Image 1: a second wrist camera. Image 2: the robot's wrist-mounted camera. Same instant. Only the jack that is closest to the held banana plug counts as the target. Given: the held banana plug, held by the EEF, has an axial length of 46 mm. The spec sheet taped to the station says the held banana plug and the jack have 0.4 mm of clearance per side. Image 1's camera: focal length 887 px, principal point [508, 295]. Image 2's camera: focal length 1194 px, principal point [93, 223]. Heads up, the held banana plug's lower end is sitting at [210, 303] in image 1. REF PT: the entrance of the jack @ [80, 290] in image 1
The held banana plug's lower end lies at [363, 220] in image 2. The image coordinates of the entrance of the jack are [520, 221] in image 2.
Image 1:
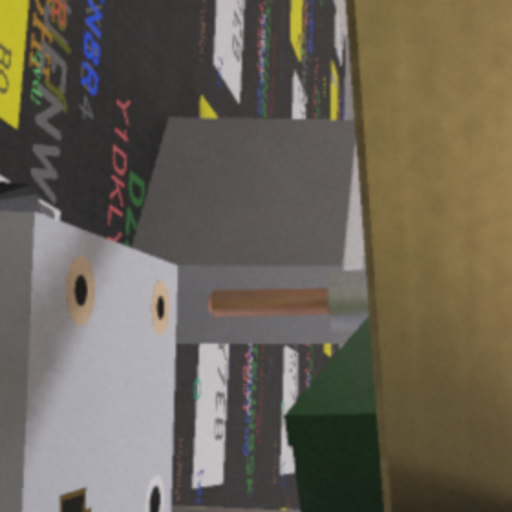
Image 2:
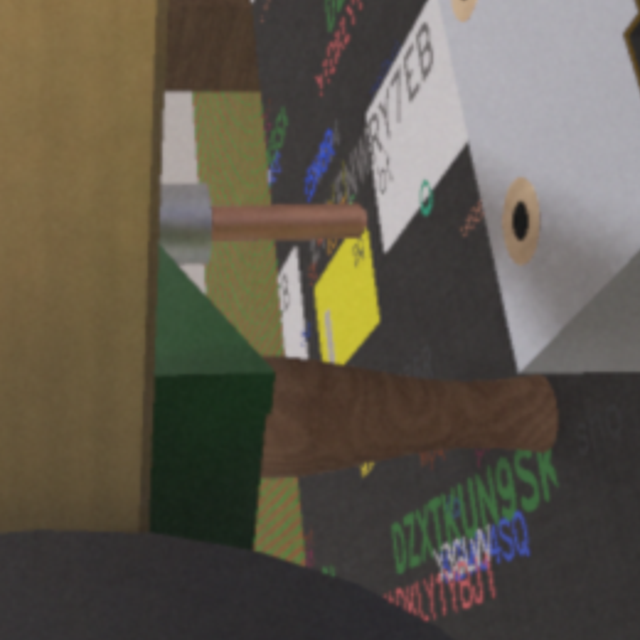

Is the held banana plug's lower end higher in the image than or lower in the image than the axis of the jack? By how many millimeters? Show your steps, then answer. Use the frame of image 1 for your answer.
Tip at [210, 303], jack at [80, 290]
Gap along the axis ≈ 19.3 mm
Pushed straight in, it lands at [77, 303]
Its miss has a component of 12.9 px down in the image
Scale that way ≈ 6.76 px/mm
Offset = 12.9 / 6.76 = 1.9 mm
Final answer: 1.9 mm lower
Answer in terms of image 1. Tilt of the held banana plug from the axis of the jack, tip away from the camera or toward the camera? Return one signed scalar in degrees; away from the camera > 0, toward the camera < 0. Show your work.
If it were straight, the held banana plug would be seen about 75° from end-on
It's seen about 74° from end-on
Its rear end leans 75 - 74 = 1° toward the camera, so its tip points away from the camera
Final answer: 1
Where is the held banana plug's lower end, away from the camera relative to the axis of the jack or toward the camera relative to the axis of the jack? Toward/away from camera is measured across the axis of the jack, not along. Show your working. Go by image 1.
Image 1: tip at [210, 303], jack at [80, 290]
Image 2: tip at [363, 220], jack at [520, 221]
Let g be the gap along the axis, d the offset away from image 1's camera, and s the offset downward in image 1
s ≈ 1.9 mm
In image 1 it looks 17.4 mm out along the axis: 0.92 g + 0.38 d = 17.4
In image 2 it looks 0.0 mm across the axis (down is positive): -0.83 d - 0.55 s = 0.0
Solving: g = 19.4 mm, d = -1.3 mm
Final answer: Toward
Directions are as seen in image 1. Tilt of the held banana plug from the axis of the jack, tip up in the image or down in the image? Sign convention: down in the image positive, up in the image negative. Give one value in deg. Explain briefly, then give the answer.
Tip at [210, 303]
20 mm back along its center line: [346, 301]
If it were straight, that would be at [346, 303]
The difference has a component of 2.7 px up in the image
At about 6.68 px/mm, that's 2.7 / 6.68 = 0.4 mm
Its rear end leans asin(0.4 / 20) = 1° that way, so its tip points down in the image
Final answer: 1
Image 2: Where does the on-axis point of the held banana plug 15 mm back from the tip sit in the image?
[232, 223]
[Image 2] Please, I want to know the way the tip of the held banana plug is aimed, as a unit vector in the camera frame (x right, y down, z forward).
[1.00, -0.02, 0.05]
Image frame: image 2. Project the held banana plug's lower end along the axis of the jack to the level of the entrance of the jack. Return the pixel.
[529, 220]
